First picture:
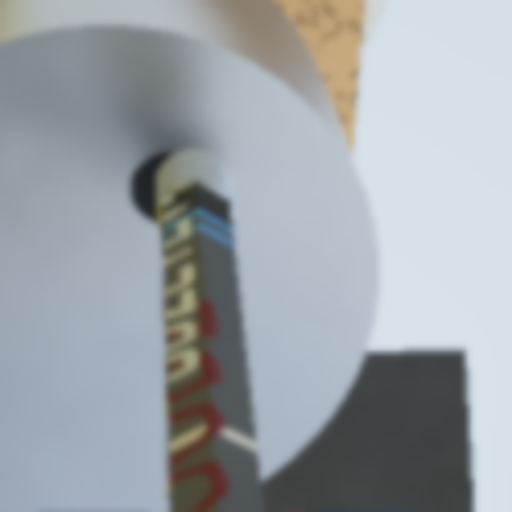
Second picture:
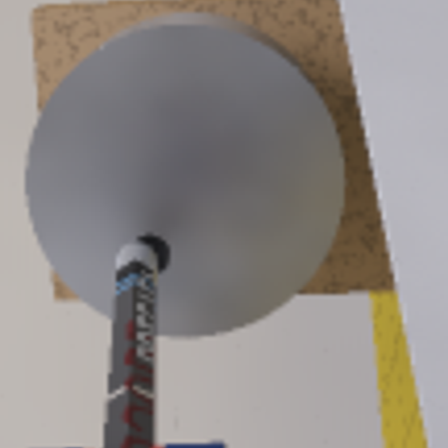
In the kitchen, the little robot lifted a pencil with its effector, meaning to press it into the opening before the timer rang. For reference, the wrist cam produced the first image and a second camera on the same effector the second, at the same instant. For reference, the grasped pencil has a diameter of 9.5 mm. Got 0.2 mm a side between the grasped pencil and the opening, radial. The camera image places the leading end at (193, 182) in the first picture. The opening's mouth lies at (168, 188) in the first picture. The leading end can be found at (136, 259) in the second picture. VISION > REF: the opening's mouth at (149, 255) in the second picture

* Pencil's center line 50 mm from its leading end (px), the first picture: (204, 355)
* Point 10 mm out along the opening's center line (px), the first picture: (174, 223)
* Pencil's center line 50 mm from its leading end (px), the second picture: (133, 349)
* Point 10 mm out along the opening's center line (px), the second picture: (146, 267)
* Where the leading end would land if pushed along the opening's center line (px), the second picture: (136, 259)
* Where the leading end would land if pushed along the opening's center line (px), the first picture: (192, 180)

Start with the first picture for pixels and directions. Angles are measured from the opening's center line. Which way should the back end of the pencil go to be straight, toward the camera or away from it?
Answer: Away from the camera, by 4.9°.

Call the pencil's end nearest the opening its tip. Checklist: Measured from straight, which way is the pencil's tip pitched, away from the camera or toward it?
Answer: The tip is pitched 4.9° away from the camera.

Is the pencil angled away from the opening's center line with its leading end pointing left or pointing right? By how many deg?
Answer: Right, 3.0°

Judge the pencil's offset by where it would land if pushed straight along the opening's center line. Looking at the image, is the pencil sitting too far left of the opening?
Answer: No

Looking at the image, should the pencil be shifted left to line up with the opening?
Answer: Yes

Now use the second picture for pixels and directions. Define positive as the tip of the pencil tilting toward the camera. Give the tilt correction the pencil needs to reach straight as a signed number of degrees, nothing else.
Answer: -2.8

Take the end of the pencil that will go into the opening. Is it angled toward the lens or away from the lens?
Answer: Toward the lens

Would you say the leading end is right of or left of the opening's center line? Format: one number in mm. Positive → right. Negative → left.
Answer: -3
